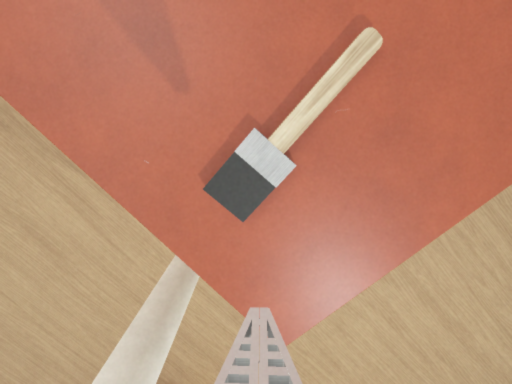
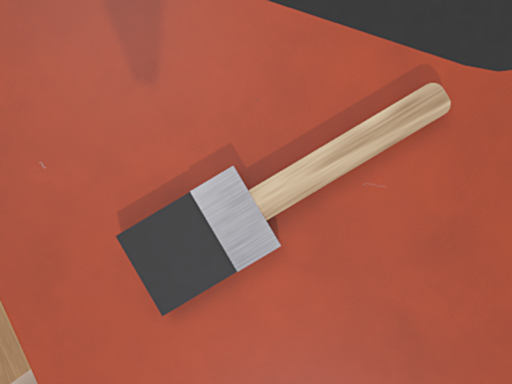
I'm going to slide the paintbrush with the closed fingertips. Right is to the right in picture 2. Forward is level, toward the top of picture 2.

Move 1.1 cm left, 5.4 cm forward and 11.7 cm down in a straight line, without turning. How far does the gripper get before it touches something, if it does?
About 12.3 cm
